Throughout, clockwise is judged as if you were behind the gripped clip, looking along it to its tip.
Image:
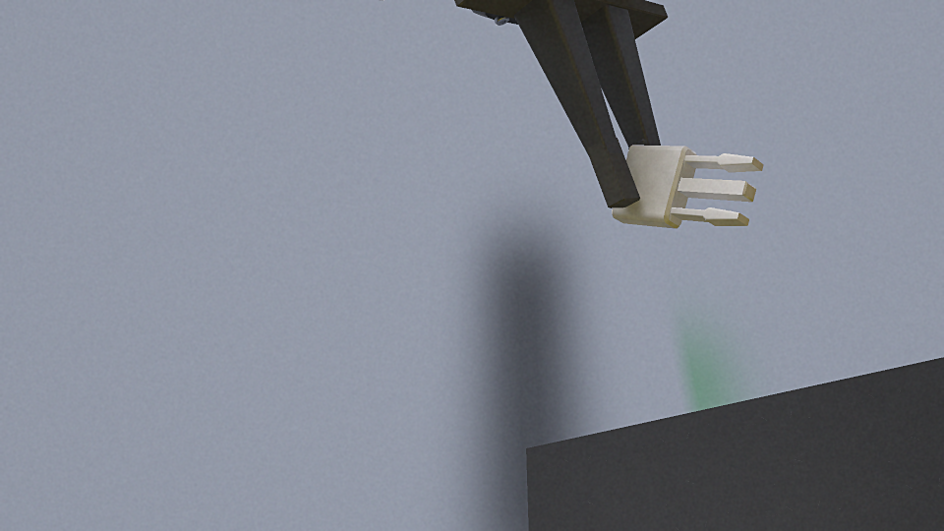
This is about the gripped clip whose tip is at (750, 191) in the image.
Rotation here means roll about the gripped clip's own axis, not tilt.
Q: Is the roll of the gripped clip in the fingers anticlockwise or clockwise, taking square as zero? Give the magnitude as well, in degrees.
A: 20° anticlockwise
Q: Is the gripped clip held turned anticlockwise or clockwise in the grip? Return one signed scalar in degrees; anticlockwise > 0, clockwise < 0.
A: 20
